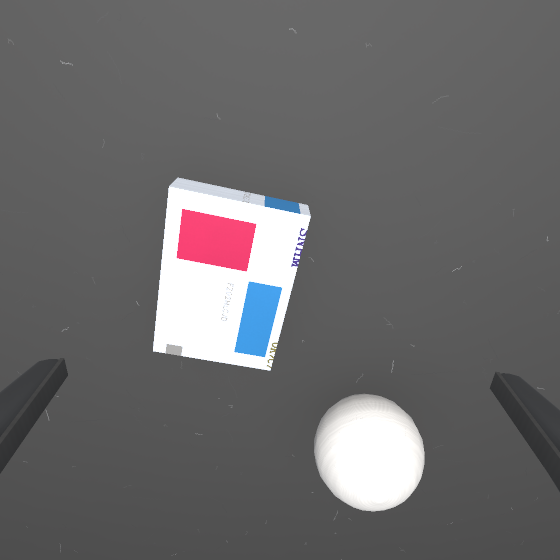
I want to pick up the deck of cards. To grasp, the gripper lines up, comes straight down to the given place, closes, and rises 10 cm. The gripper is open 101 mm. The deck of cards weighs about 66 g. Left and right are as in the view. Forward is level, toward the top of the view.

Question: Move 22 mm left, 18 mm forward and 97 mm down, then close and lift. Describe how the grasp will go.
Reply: It slips out as the fingers close.

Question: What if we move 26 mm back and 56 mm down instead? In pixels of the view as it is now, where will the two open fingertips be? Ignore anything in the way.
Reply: (148, 327) and (408, 336)

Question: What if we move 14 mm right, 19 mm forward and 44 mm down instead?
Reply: (161, 225) and (482, 239)

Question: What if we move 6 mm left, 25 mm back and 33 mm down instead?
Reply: (111, 363) and (410, 373)
